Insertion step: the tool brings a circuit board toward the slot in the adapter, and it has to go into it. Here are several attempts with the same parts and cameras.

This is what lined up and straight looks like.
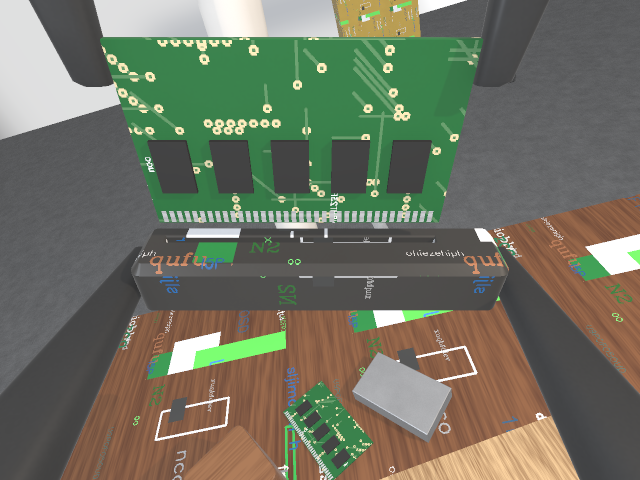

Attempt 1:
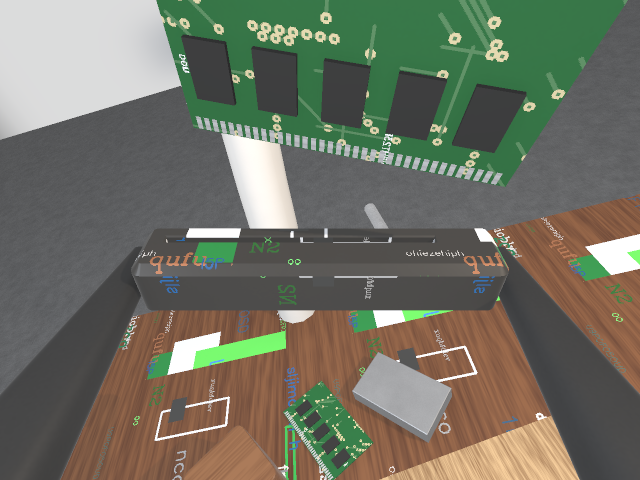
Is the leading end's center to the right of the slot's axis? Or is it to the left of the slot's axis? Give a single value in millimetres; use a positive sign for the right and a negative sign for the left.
11
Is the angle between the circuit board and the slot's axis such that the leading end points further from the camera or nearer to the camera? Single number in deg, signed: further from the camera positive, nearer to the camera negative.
17
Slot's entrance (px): (300, 239)
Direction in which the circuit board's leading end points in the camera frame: [-0.04, 0.55, 0.84]

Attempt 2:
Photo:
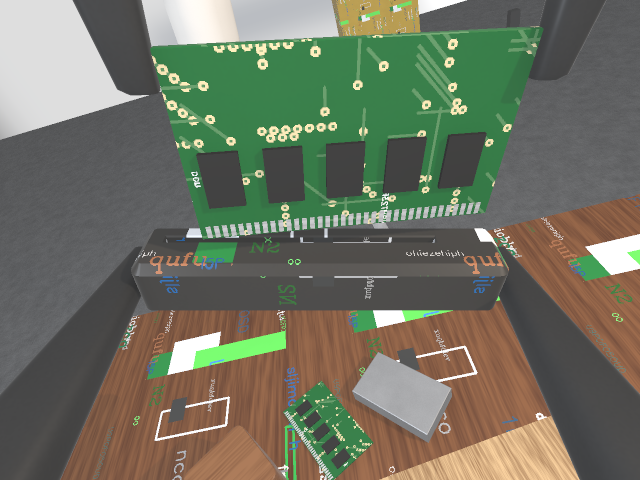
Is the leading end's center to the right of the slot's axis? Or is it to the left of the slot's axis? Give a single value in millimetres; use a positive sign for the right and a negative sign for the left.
13
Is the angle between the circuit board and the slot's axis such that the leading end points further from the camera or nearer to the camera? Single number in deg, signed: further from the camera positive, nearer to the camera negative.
1
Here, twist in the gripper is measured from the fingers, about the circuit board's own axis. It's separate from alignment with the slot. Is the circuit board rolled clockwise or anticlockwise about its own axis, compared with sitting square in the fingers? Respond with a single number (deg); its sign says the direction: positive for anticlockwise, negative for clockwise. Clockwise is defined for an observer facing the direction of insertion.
0
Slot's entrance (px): (300, 239)
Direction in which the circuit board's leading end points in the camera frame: [0.02, 0.76, 0.65]

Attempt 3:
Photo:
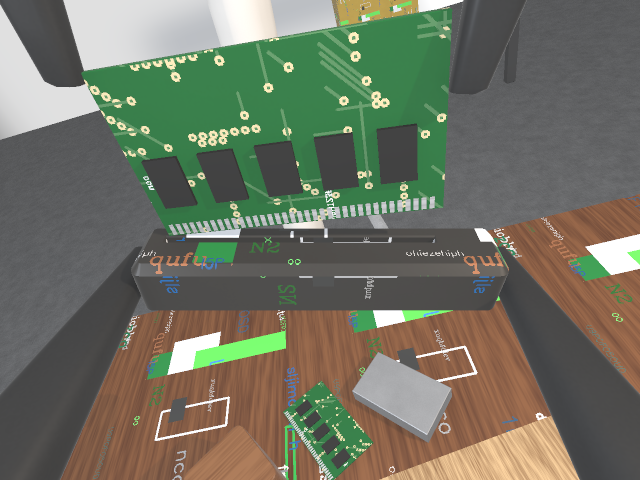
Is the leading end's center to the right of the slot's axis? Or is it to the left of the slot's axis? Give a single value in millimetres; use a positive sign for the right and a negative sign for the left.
0
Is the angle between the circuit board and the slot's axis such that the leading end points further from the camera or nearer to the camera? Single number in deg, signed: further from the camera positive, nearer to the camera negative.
0
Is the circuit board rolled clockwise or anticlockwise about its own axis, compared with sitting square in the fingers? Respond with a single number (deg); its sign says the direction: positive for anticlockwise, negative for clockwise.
0
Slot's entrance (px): (300, 239)
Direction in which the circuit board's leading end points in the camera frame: [0.17, 0.75, 0.65]

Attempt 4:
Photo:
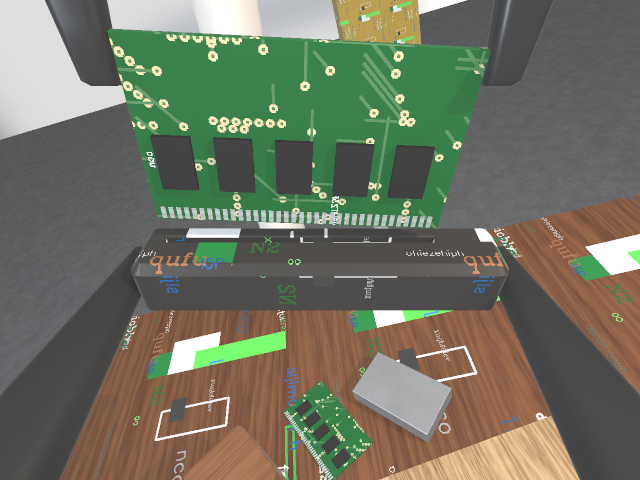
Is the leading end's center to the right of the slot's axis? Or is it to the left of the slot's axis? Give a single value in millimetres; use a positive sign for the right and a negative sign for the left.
0
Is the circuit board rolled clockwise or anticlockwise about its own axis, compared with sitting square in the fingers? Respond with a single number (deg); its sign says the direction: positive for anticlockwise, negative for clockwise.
0
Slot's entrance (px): (300, 239)
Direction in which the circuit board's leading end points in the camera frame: [-0.05, 0.77, 0.64]

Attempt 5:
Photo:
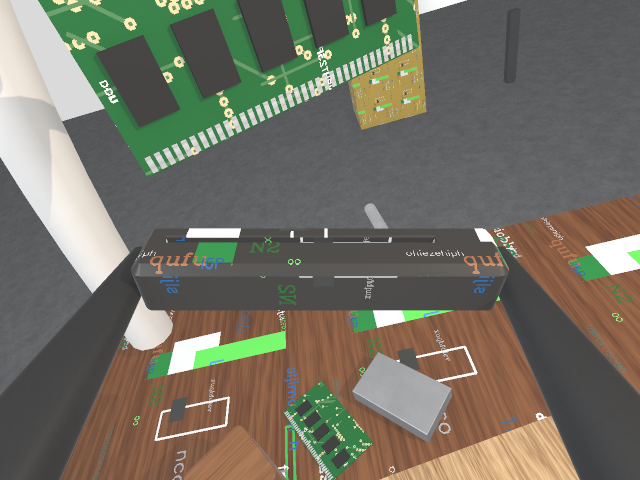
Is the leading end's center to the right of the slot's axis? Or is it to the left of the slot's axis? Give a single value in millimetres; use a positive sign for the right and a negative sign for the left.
0
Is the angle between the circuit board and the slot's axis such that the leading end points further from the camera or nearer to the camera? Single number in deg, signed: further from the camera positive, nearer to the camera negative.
-3
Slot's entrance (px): (300, 239)
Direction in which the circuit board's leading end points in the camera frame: [0.27, 0.76, 0.60]

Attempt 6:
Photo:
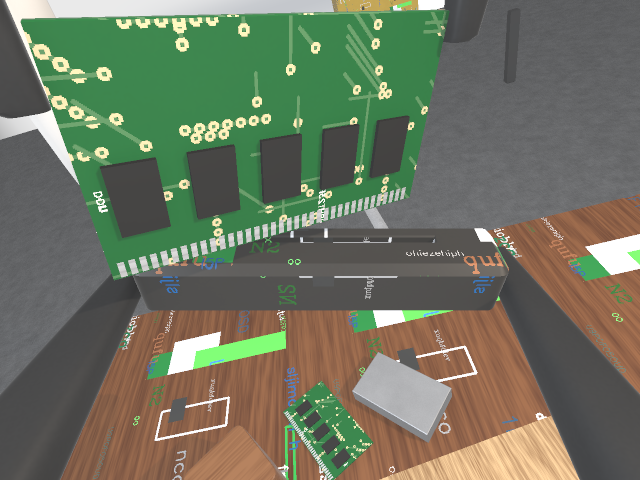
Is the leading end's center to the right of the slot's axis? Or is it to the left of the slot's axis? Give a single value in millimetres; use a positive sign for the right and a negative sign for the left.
-4
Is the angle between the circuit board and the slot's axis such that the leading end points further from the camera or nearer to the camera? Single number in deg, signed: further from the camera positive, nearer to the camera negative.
-3
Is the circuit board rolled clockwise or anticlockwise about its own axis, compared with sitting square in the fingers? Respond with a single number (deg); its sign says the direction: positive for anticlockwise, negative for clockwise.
0
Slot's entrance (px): (300, 239)
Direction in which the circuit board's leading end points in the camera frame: [-0.05, 0.80, 0.60]

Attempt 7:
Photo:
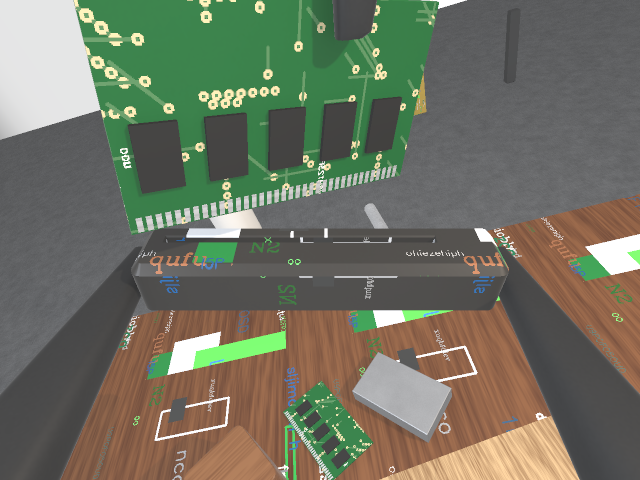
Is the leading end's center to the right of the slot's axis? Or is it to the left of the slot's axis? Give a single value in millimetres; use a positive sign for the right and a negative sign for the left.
-3
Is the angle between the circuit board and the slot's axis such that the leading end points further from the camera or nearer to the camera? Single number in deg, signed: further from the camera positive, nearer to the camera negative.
-3
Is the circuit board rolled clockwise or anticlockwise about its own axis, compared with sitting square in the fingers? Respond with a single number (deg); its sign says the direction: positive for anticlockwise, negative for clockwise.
15
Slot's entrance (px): (300, 239)
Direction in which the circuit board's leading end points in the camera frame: [-0.08, 0.80, 0.59]
